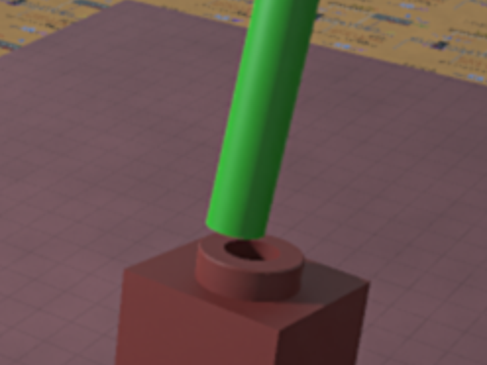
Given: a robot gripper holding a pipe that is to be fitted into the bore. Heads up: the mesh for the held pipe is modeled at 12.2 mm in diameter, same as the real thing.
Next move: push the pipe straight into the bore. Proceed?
Not yet. Tilt the pipe's back end 5° left and 4° to the near side, pivoting on its leading end. Move the pipe 4.0 mm right and 19.3 mm to the far side. Then push it straight in.

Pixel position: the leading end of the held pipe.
[235, 228]

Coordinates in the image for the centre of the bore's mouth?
[251, 250]

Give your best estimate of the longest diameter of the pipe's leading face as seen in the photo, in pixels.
60

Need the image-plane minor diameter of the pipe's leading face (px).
17

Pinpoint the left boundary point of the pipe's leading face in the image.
[206, 222]

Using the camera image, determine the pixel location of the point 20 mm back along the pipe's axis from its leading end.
[257, 134]

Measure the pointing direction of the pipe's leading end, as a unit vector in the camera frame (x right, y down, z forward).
[-0.20, 0.92, 0.34]

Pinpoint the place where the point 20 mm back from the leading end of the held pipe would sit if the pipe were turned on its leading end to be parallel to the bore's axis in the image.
[248, 134]

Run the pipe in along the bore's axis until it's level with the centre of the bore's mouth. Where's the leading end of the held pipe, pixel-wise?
[228, 281]

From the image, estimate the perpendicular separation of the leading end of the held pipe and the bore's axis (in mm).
19.7
